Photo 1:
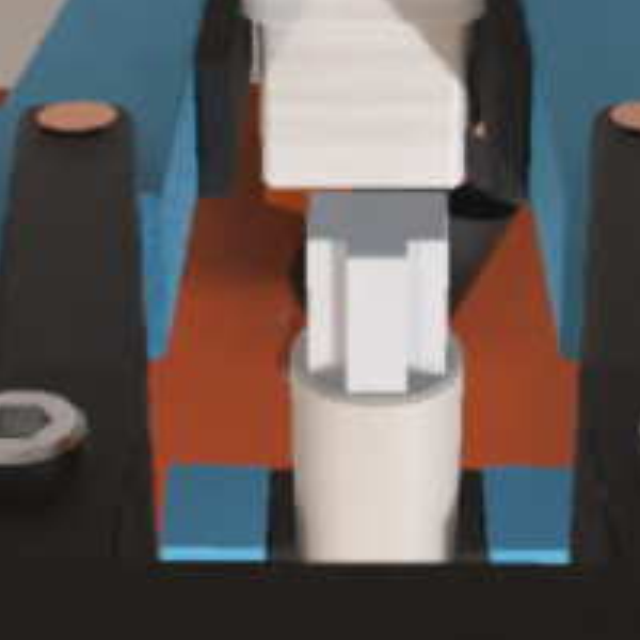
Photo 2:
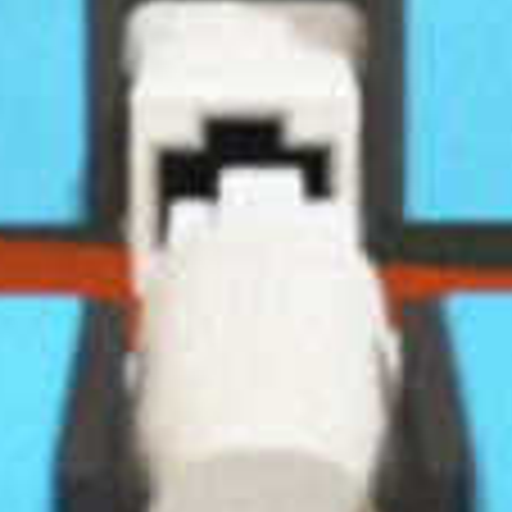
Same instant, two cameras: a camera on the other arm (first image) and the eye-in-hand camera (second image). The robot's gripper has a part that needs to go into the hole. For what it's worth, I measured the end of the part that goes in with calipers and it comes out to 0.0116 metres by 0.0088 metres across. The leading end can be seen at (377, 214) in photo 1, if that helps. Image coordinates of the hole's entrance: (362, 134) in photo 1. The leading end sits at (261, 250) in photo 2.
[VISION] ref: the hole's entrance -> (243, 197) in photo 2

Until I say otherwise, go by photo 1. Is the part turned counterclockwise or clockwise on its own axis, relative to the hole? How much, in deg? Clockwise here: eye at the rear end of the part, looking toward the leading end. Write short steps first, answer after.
Across its leading end, its midline runs from (307, 214) to (447, 214)
Matched to the hole, that would run from (307, 214) to (447, 214)
So it's rolled about 0°
So: 0°

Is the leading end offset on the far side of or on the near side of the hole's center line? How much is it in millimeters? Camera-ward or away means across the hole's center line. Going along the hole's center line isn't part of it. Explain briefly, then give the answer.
Photo 1: leading end at (377, 214), hole at (362, 134)
Photo 2: leading end at (261, 250), hole at (243, 197)
Let g be the gap along the axis, d the offset away from photo 1's camera, and s the offset to the right in photo 1
s ≈ 1.2 mm
In photo 1 it looks 6.7 mm out along the axis: 0.81 g - 0.58 d = 6.7
In photo 2 it looks 3.5 mm out along the axis: 0.25 g + 0.97 d - 0.03 s = 3.5
Solving: g = 9.2 mm, d = 1.3 mm
So: 1.3 mm to the far side
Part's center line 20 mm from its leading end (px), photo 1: (376, 393)
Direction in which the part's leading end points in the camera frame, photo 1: [-0.02, -0.83, -0.56]
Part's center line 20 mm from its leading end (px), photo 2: (262, 339)
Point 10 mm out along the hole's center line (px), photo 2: (243, 235)
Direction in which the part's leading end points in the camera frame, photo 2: [0.02, -0.33, 0.95]
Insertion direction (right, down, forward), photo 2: [0.02, -0.33, 0.95]
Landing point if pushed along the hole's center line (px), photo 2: (261, 215)
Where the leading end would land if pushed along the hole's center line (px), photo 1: (377, 125)

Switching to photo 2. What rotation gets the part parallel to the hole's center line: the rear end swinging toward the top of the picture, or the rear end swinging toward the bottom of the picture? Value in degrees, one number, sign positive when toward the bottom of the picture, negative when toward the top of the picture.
0
